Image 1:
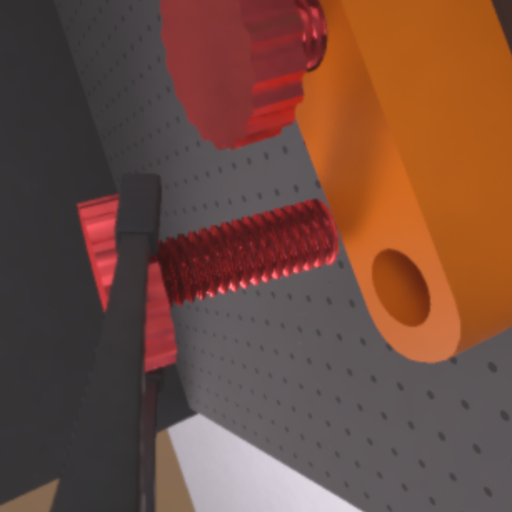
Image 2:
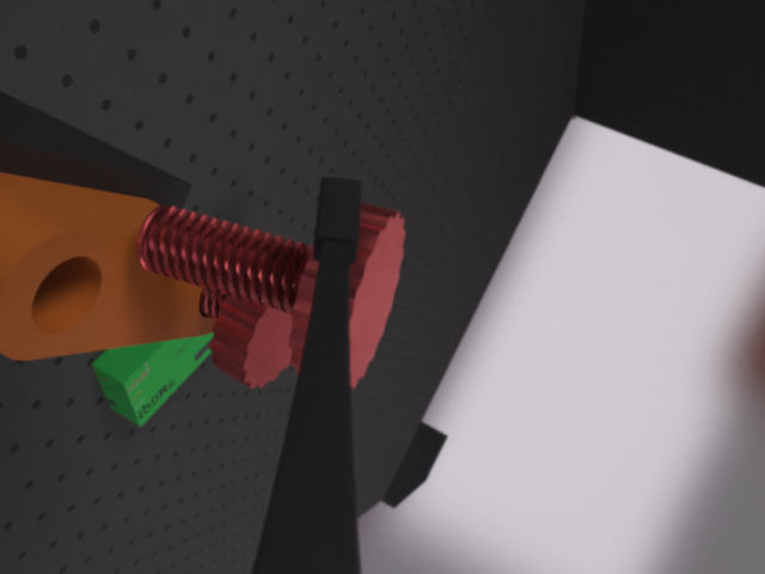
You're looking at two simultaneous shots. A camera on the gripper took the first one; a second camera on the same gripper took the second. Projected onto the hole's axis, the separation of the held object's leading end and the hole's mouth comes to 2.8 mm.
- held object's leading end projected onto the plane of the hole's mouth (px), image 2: (147, 232)
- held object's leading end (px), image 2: (156, 237)
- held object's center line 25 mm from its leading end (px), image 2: (257, 266)
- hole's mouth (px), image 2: (68, 294)
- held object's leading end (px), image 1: (323, 230)
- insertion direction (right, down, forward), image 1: [0.88, -0.34, 0.33]
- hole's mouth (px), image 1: (399, 288)

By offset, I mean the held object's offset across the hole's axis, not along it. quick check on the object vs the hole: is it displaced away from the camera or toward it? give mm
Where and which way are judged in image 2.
away from the camera, 11.3 mm

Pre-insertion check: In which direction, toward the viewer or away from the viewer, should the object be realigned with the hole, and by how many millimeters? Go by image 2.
Toward the viewer, 11.3 mm
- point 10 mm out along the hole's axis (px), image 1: (361, 304)
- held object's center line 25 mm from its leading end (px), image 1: (221, 258)

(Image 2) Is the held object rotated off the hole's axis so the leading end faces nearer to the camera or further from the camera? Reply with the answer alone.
nearer

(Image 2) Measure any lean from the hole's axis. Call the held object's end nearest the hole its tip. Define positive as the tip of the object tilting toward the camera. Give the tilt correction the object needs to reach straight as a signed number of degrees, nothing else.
-2
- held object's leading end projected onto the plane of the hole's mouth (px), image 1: (333, 226)
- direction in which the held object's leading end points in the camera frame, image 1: [0.95, -0.26, 0.17]

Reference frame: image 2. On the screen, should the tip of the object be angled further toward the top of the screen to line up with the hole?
Yes

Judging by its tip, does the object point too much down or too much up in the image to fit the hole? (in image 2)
down
